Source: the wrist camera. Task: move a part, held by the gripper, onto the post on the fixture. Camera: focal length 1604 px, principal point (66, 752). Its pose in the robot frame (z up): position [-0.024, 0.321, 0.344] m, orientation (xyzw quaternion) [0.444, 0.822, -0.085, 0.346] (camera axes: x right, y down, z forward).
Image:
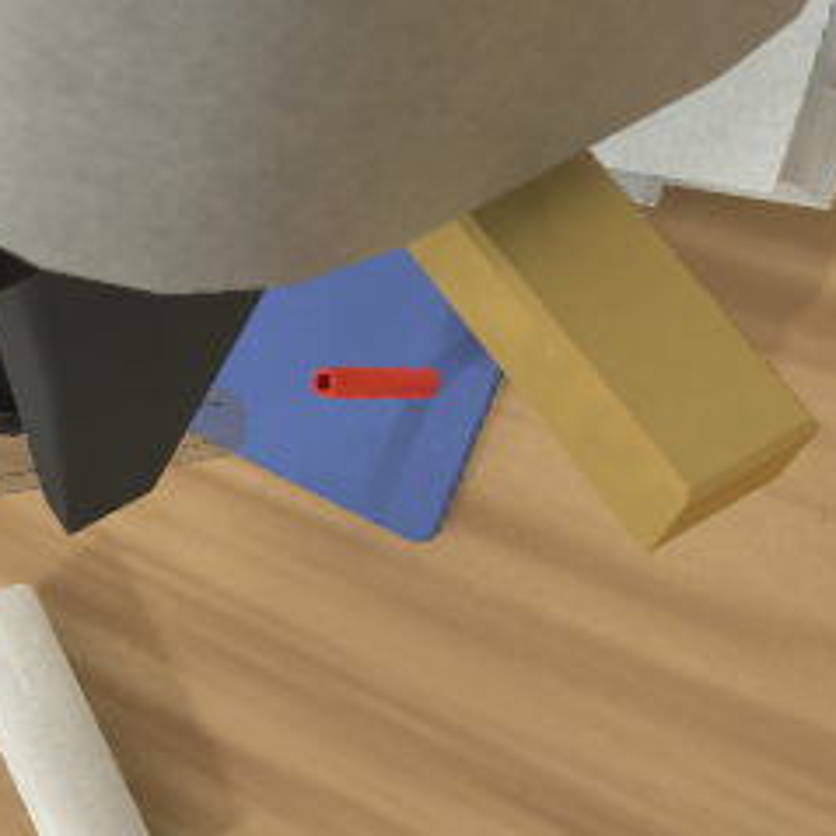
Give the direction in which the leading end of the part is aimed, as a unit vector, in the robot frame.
[-0.11, 0.03, -0.99]
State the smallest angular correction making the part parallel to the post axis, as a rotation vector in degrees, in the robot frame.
[-2, -6, 0]
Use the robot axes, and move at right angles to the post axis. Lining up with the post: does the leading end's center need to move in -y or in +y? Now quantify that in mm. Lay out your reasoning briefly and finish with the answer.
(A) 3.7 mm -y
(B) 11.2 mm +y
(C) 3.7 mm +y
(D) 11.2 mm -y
Move down in the image ≈ -4.7 mm, along [0.87, 0.49, 0.00]
Move away from the camera ≈ -6.9 mm, along [0.49, -0.87, 0.00]
y: -4.7 × 0.49 + -6.9 × -0.87 = 3.7 mm
So: C
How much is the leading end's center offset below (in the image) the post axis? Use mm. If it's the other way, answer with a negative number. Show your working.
Leading end at (221, 421), post at (323, 382)
Gap along the axis ≈ 12.2 mm
Pushed straight on, it lands at (275, 420)
Its miss has a component of 37.9 px down in the image
Scale that way ≈ 8.11 px/mm
Offset = 37.9 / 8.11 = 4.7 mm
So: 4.7
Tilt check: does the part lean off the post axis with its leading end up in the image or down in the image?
up
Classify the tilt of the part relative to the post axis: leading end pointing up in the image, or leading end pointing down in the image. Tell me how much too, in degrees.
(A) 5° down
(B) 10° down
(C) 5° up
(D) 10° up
C
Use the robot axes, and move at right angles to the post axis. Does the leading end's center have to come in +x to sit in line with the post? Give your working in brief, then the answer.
Move down in the image ≈ -4.7 mm, along [0.87, 0.49, 0.00]
Move away from the camera ≈ -6.9 mm, along [0.49, -0.87, 0.00]
x: -4.7 × 0.87 + -6.9 × 0.49 = -7.5 mm
So: no
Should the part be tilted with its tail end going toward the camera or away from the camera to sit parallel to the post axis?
toward
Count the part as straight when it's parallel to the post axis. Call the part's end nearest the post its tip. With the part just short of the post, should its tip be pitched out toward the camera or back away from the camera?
Back away from the camera
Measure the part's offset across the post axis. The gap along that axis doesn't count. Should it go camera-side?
Yes.
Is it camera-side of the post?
No.
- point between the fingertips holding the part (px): (66, 449)
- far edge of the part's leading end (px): (194, 421)
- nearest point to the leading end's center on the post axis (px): (269, 381)
